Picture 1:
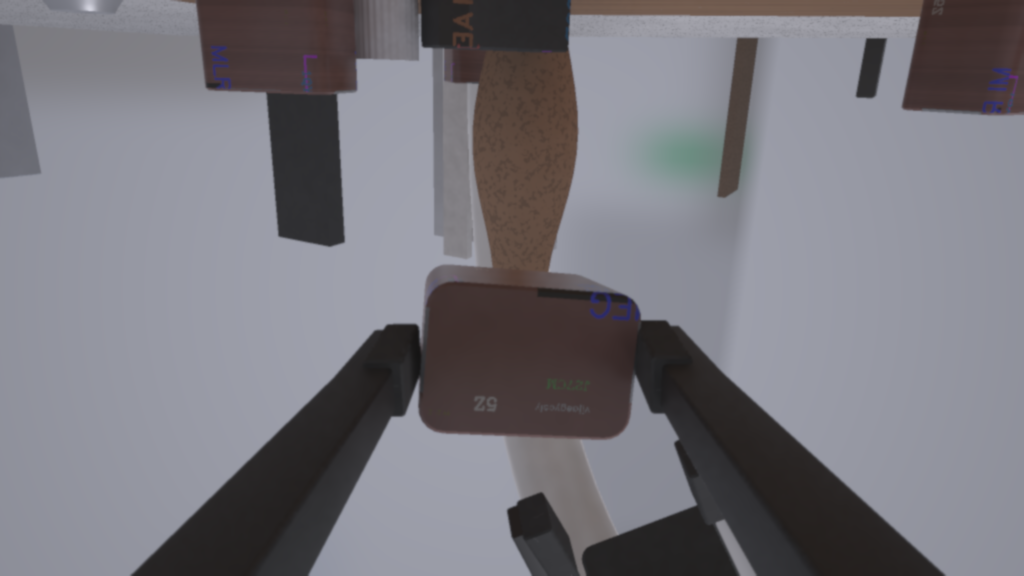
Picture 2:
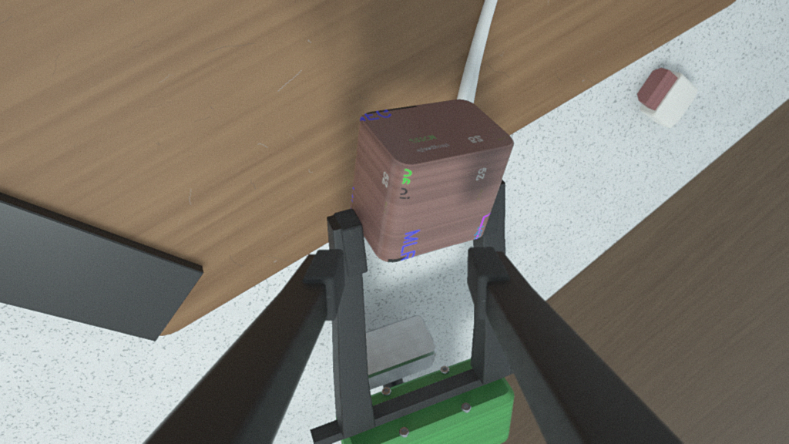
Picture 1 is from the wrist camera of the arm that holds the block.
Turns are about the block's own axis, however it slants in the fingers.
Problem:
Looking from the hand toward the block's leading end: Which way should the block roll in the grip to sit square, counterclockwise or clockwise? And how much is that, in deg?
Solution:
Counterclockwise, 6 deg

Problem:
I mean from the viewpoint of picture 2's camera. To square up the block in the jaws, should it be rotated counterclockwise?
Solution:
No

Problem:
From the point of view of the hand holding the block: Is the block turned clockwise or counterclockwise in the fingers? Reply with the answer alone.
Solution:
Clockwise

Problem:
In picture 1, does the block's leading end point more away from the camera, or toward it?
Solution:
Away
